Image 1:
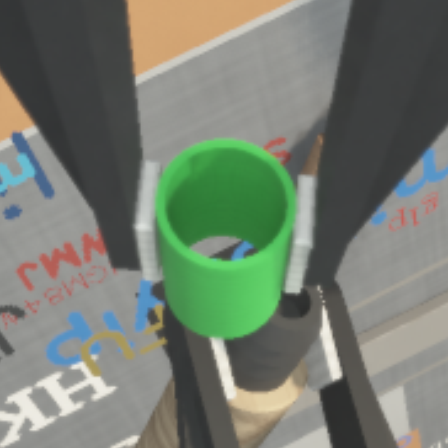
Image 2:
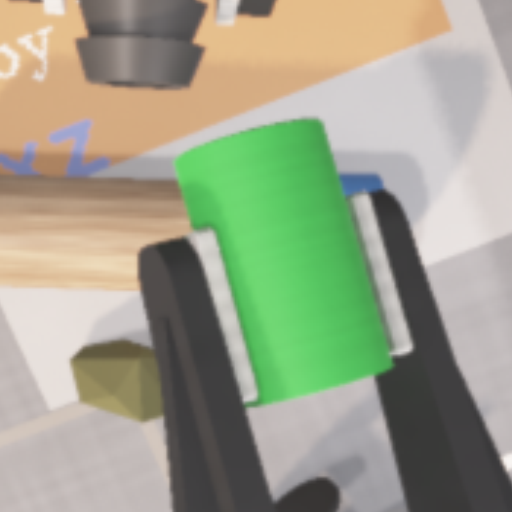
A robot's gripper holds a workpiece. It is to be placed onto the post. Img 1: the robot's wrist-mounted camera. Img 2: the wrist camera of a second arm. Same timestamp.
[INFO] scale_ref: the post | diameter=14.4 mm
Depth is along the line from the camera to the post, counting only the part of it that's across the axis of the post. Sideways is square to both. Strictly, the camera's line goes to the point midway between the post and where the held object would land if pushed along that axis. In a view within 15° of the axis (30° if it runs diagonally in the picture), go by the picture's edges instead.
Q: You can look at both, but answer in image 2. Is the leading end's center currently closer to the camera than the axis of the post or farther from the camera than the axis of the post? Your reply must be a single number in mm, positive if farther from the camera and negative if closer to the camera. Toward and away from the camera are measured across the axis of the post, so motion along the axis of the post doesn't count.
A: 1.6
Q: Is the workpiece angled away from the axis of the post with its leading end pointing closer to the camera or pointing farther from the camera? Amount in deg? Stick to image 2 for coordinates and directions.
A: 6.6° farther
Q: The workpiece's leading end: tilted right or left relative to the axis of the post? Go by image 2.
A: left
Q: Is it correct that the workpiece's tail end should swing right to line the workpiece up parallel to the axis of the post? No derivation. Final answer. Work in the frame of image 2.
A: no
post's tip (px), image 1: [289, 298]
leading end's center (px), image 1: [223, 283]
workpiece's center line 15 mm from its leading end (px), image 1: [224, 243]
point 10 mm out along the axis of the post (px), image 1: [311, 264]
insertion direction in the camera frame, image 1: [-0.33, 0.43, 0.84]
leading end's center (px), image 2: [247, 140]
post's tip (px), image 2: [138, 84]
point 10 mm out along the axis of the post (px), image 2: [132, 176]
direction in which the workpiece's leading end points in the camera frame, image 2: [-0.26, -0.95, 0.14]
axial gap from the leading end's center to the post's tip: 5.3 mm
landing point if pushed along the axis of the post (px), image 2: [250, 92]
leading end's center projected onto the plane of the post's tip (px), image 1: [213, 302]
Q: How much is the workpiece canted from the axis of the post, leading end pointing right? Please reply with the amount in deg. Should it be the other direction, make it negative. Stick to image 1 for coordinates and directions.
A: 7.7
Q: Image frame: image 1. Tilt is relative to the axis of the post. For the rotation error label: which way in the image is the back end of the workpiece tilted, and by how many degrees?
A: Left, 7.7°
